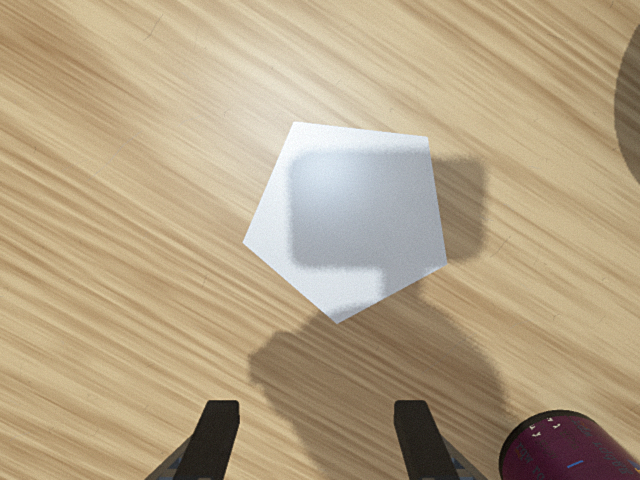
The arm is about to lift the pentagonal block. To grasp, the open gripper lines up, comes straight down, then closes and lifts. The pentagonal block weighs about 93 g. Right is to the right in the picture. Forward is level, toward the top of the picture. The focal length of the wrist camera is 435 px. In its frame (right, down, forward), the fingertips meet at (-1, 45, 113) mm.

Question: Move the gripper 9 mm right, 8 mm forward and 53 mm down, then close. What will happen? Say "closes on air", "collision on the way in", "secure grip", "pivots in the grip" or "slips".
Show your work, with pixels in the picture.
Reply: Open fingertips: (287, 310) and (394, 311)
Their height above the table: 26 mm
Way in: clear.
The fingers overlap it by 2 mm from their tips.
They meet a corner or a slope.
That's too steep for friction to hold.
Answer: slips

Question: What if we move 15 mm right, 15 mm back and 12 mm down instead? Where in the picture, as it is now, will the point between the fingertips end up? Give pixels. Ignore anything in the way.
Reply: (368, 433)

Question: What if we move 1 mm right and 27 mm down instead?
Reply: (320, 363)

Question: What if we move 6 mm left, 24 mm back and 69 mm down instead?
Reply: (302, 370)

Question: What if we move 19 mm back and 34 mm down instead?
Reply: (317, 406)

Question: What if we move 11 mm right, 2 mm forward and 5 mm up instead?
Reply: (362, 415)

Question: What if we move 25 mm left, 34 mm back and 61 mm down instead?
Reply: (257, 400)
